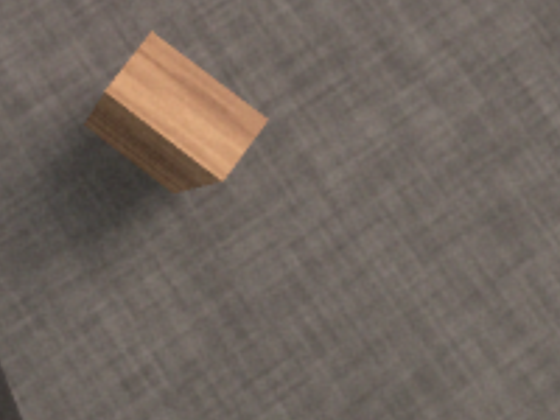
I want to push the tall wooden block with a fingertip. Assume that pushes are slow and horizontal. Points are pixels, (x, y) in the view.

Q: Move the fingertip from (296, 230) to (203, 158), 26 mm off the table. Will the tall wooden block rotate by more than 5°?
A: No
